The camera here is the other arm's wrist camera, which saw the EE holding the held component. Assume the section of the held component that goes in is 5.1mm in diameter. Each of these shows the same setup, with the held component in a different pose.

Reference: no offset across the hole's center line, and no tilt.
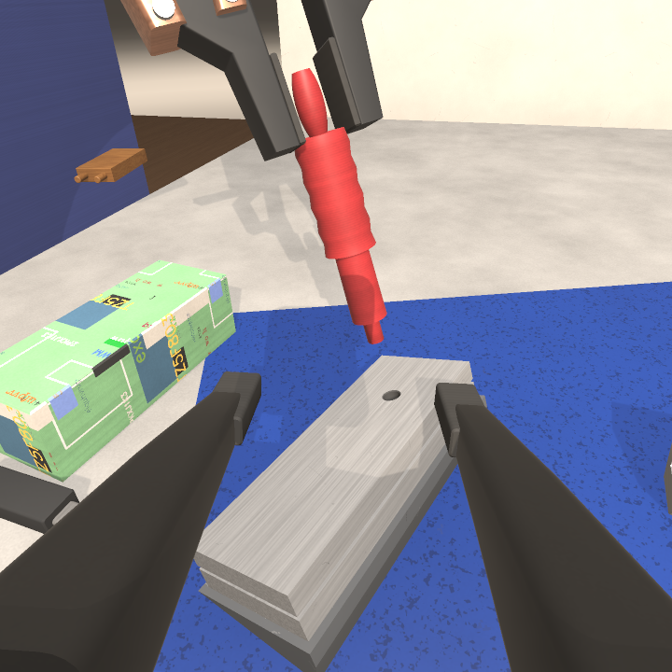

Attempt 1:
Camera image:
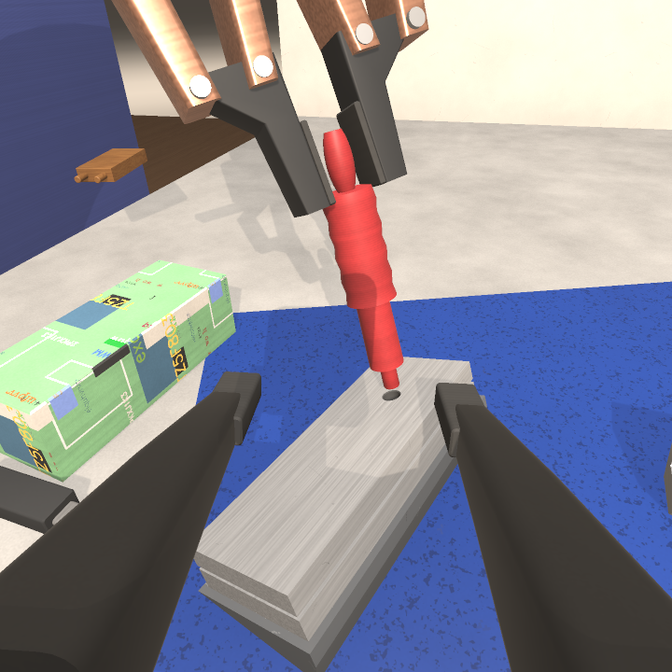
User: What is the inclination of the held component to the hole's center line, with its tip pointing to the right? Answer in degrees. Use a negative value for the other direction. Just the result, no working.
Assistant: -2

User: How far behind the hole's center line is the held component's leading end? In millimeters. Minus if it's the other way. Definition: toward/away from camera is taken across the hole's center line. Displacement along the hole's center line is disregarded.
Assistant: -2.3

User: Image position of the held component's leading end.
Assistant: [391, 385]

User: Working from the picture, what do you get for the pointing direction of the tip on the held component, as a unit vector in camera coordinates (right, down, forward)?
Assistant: [0.24, 0.89, 0.38]

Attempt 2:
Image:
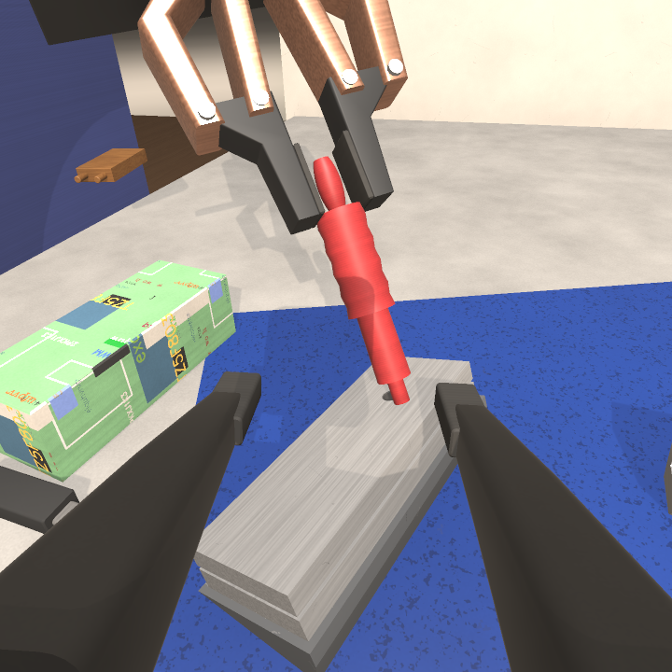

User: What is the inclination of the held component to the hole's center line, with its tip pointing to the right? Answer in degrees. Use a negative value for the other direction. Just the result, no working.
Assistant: 3

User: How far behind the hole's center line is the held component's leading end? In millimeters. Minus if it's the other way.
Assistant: -6.9

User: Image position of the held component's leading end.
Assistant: [402, 401]

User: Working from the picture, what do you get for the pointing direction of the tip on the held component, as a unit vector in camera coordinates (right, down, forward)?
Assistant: [0.32, 0.94, 0.11]

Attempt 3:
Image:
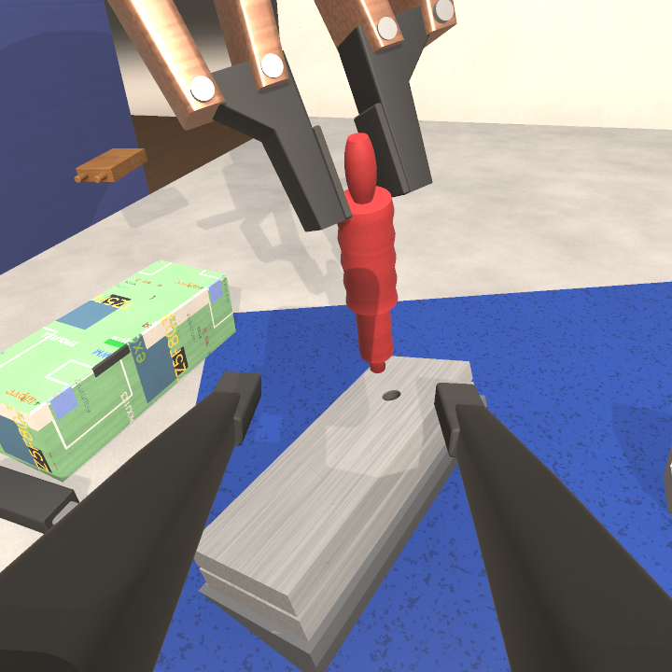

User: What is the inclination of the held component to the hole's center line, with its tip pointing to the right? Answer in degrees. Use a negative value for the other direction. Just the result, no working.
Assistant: -7

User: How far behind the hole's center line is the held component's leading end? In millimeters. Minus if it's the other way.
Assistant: 5.3

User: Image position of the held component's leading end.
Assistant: [377, 367]

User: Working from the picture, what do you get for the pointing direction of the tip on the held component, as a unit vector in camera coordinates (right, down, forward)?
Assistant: [0.11, 0.72, 0.69]

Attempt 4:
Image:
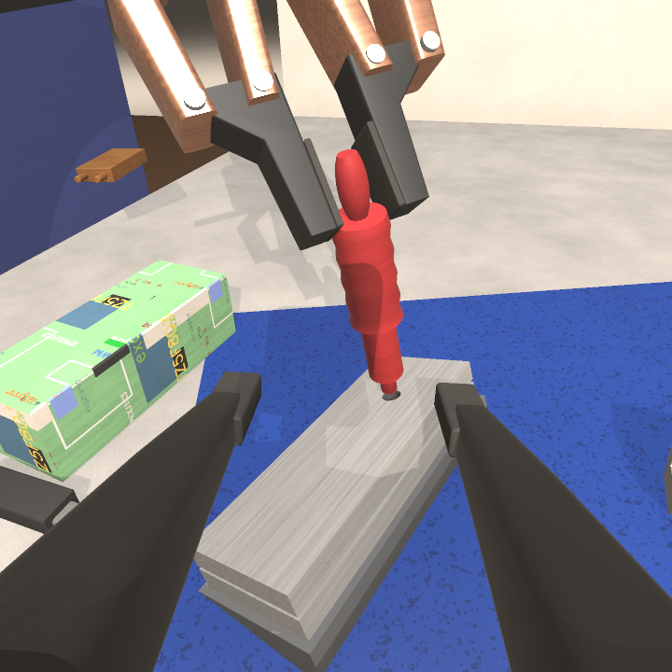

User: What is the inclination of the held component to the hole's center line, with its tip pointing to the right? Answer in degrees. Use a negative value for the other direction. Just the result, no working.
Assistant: -4

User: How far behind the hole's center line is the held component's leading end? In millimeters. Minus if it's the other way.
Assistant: -1.8

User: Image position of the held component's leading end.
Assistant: [389, 388]

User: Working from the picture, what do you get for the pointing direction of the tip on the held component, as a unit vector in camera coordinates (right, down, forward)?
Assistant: [0.19, 0.74, 0.64]

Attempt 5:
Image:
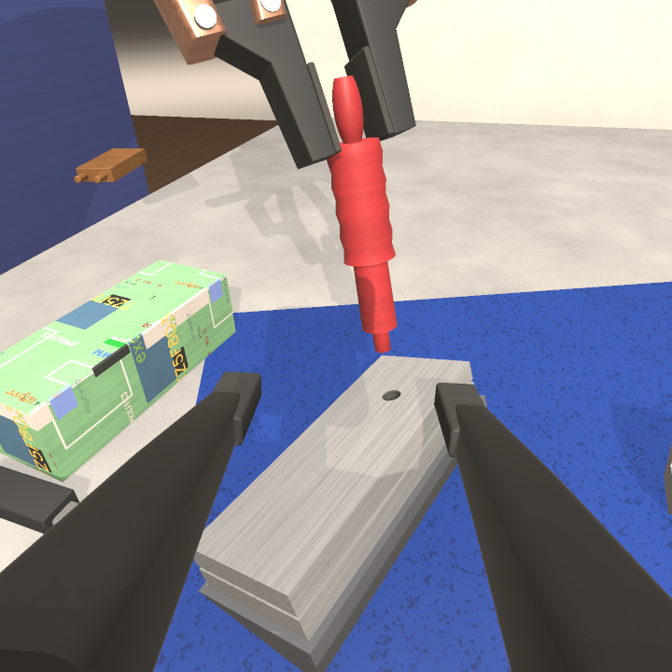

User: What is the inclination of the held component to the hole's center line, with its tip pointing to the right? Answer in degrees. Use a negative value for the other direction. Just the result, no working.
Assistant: -6

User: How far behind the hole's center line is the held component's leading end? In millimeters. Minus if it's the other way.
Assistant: 0.5

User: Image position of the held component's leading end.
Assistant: [382, 349]

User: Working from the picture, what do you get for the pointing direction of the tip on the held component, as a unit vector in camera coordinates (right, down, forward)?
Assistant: [0.17, 0.90, 0.41]

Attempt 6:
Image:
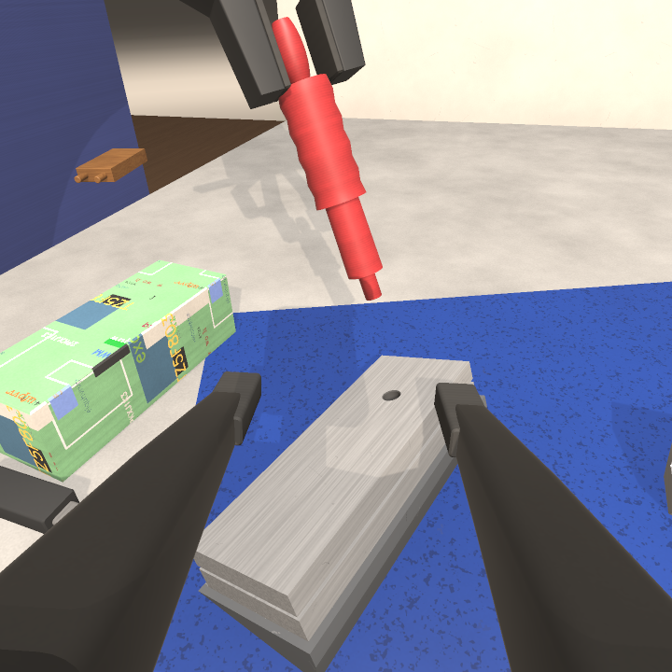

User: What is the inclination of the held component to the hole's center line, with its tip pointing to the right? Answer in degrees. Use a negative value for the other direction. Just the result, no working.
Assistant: 3

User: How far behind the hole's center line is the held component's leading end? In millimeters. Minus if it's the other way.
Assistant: 1.5

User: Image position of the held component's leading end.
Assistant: [373, 297]

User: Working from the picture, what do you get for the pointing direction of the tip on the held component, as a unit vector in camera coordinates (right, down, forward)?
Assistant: [0.33, 0.89, 0.30]

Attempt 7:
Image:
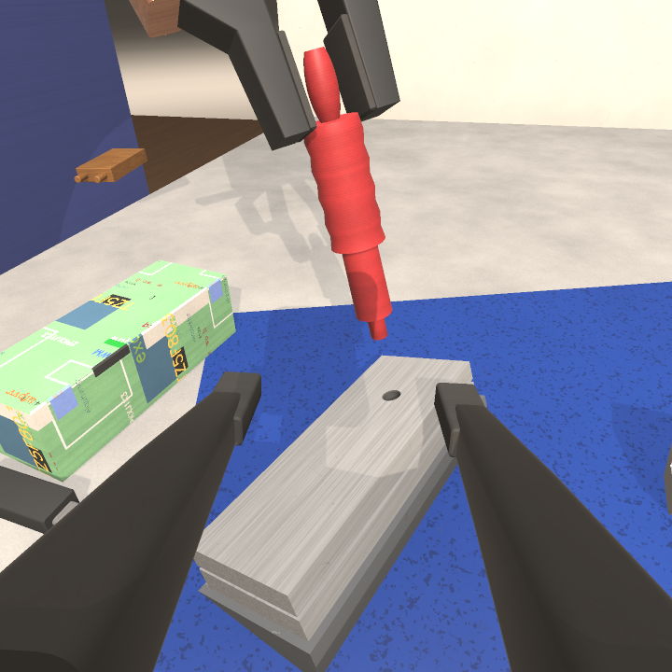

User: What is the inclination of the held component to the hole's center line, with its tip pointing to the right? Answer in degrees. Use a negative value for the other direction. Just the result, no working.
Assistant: -2

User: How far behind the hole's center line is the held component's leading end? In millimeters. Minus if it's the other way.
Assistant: -4.1

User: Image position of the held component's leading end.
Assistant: [379, 335]

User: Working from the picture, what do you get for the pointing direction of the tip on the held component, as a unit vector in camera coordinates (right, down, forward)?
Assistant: [0.23, 0.85, 0.47]
